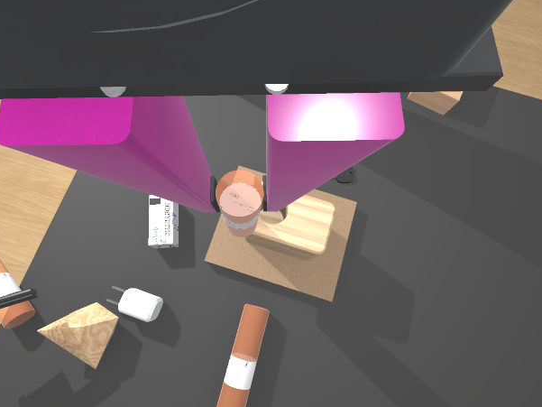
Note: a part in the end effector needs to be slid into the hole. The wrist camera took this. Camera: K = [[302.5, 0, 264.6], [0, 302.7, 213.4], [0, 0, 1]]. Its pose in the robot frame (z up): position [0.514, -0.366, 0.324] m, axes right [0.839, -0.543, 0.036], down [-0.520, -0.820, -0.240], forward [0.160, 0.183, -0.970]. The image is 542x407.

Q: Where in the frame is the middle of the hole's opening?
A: [272, 208]
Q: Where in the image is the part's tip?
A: [241, 222]
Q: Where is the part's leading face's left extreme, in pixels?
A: [227, 222]
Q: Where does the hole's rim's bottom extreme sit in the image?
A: [273, 224]
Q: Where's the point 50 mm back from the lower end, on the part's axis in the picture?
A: [240, 210]
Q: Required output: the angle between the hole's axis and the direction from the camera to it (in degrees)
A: 15°
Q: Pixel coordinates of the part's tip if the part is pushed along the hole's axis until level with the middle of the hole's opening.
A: [241, 222]
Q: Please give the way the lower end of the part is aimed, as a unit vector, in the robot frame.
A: [0.00, 0.06, -1.00]
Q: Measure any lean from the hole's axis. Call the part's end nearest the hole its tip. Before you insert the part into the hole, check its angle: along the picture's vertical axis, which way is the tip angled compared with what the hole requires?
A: Up
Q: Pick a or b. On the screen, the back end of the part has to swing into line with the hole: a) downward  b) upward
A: b
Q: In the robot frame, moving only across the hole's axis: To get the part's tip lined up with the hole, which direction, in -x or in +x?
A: +x
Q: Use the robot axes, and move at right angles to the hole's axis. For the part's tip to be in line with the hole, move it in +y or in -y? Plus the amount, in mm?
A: -y, 4 mm
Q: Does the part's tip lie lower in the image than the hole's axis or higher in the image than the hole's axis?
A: lower
